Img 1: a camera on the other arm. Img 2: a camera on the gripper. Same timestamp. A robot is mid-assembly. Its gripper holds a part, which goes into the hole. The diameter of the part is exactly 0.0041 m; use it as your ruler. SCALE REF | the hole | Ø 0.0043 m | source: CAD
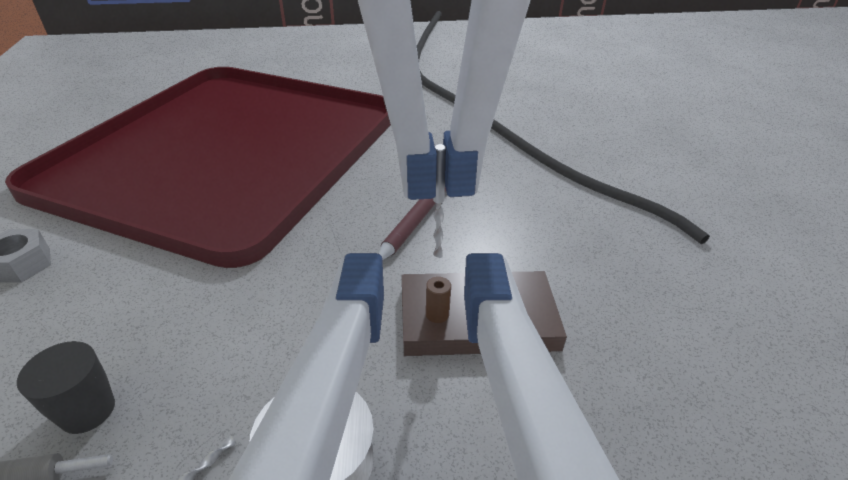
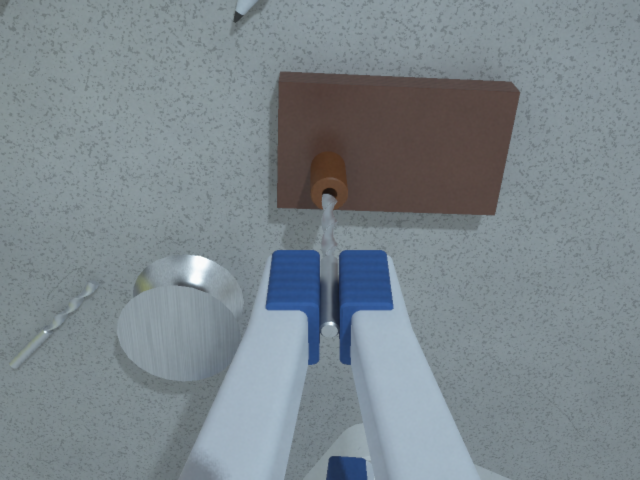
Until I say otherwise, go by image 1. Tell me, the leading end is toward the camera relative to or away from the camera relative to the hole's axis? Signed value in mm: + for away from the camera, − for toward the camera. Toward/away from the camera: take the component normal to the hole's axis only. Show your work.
Image 1: leading end at (437, 255), hole at (438, 284)
Image 2: leading end at (329, 198), hole at (329, 195)
Let g be the gap along the axis, d the offset away from image 1's camera, and s the offset to the right in image 1
s ≈ -1.1 mm
In image 1 it looks 11.9 mm out along the axis: 0.71 g + 0.7 d = 11.9
In image 2 it looks 0.8 mm out along the axis: 0.46 g - 0.87 d + 0.18 s = 0.8
Solving: g = 11.8 mm, d = 5.1 mm
So: +5.1
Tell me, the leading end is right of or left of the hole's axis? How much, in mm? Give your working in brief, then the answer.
Leading end at (437, 255), hole at (438, 284)
Gap along the axis ≈ 11.8 mm
Pushed straight in, it lands at (436, 276)
Its miss has a component of 2.6 px left
Scale that way ≈ 2.33 px/mm
Offset = 2.6 / 2.33 = 1.1 mm
So: Left, 1.1 mm
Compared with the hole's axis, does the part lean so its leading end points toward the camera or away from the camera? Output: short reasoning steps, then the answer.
If it were straight, the part would be seen about 48° from end-on
It's seen about 46° from end-on
Its back end leans 48 - 46 = 2° toward the camera, so its leading end points away from the camera
So: Away
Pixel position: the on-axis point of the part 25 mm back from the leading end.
(438, 209)
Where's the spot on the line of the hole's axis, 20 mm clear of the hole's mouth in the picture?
(440, 249)
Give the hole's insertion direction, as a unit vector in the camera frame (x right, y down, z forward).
[-0.02, 0.77, 0.64]
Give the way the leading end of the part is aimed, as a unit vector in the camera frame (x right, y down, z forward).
[0.00, 0.74, 0.67]
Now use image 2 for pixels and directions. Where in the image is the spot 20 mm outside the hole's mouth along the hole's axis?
(331, 230)
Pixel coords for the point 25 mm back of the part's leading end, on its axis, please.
(329, 251)
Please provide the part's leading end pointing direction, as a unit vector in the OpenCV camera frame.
[0.00, -0.54, 0.84]
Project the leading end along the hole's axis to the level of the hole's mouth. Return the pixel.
(328, 178)
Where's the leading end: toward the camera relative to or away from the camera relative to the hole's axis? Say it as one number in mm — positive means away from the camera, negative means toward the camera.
-5.2
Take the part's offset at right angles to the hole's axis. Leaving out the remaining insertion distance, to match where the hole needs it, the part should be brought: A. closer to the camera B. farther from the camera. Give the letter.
B
